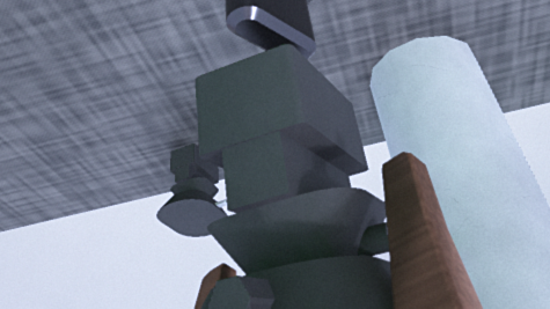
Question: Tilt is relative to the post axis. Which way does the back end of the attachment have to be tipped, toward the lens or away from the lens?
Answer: Toward the lens
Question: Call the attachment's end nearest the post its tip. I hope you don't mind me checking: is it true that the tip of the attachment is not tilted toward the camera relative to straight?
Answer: No
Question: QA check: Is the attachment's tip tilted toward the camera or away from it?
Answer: The tip is tilted 12° toward the camera.
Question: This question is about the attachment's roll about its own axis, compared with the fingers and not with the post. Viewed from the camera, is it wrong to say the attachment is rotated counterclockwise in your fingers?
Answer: Yes
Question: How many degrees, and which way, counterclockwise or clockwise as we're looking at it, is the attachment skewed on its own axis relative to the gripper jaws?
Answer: 18 degrees clockwise
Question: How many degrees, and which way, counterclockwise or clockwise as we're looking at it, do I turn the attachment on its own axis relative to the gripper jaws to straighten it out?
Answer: 18 degrees counterclockwise
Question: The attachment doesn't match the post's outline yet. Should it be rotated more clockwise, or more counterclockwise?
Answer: It should be rotated more counterclockwise.
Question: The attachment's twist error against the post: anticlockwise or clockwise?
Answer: The twist error is clockwise.
